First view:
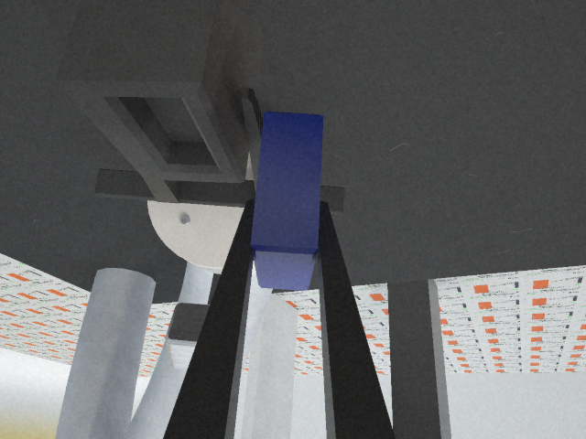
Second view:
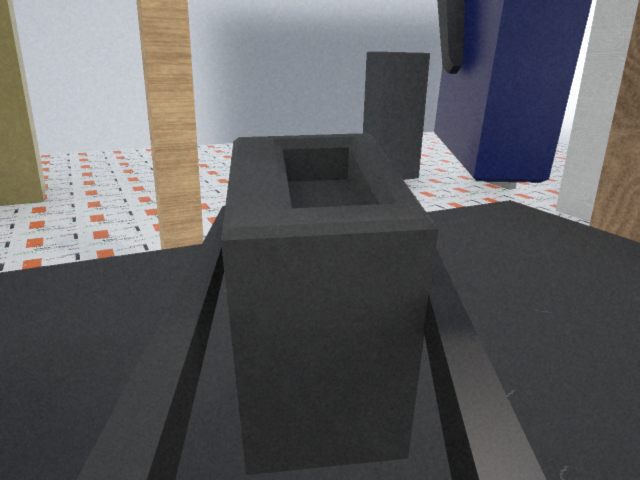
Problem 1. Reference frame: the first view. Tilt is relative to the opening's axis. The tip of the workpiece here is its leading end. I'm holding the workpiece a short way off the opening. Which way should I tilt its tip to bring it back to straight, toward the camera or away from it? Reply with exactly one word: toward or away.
toward

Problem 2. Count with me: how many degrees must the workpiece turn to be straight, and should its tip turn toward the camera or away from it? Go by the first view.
2 degrees, toward the camera.

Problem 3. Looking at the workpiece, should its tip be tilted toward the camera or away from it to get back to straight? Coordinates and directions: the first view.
toward

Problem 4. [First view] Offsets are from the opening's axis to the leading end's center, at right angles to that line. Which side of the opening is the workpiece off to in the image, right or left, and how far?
Right, 32 mm

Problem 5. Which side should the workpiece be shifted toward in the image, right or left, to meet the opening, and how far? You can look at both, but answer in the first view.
Left, 32 mm

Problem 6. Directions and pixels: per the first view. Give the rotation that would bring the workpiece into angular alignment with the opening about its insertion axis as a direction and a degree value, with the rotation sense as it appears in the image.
anticlockwise 6 deg

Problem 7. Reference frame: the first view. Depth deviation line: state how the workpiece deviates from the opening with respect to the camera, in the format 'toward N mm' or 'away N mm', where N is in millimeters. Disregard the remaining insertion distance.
toward 9 mm

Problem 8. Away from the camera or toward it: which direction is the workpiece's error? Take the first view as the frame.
Toward the camera.

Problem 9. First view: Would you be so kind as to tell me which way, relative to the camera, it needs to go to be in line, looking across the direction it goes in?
Away from the camera
